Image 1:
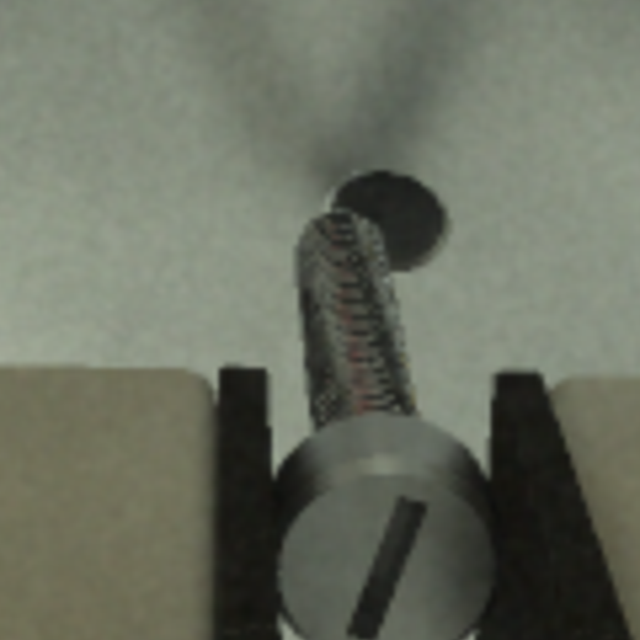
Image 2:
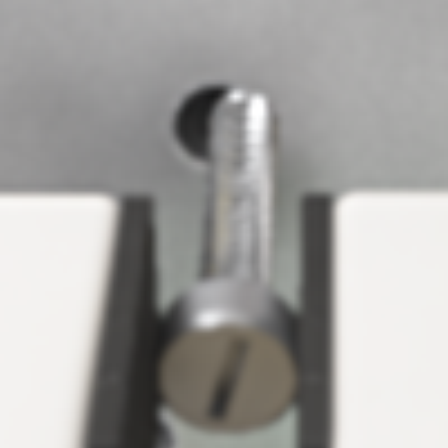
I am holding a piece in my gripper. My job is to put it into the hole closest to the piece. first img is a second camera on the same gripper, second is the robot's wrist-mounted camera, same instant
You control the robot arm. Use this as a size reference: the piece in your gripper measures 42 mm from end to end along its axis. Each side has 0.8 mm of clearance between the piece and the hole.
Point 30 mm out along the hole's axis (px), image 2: [264, 197]
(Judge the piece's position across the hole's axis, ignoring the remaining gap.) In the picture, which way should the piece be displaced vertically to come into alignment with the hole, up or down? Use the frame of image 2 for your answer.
Down
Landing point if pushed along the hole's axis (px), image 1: [345, 228]
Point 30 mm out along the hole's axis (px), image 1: [313, 545]
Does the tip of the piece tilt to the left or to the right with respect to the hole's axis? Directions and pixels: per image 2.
Right
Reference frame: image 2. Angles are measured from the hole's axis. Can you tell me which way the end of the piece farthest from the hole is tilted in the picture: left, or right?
Left
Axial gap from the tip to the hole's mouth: 2.5 mm
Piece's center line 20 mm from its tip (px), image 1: [358, 378]
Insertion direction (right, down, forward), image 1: [0.19, -0.59, 0.79]
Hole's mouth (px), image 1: [385, 222]
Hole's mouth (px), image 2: [214, 125]
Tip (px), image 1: [339, 251]
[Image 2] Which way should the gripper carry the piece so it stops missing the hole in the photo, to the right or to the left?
It should carry it to the left.
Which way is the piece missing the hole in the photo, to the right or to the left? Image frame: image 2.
It's missing it to the right.
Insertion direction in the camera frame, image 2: [-0.18, -0.23, 0.96]
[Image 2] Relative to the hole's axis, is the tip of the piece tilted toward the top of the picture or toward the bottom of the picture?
Up
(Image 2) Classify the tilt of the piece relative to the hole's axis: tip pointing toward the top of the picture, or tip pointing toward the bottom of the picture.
Up
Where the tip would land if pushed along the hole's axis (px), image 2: [242, 113]
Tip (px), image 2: [246, 118]
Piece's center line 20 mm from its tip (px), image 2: [238, 230]
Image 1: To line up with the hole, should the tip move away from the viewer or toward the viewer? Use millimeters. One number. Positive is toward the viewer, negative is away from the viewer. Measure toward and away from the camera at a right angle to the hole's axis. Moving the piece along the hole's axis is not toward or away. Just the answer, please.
1.3
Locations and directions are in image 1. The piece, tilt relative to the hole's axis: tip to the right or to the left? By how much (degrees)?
8.1° left
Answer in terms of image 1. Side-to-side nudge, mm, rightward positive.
2.5 mm
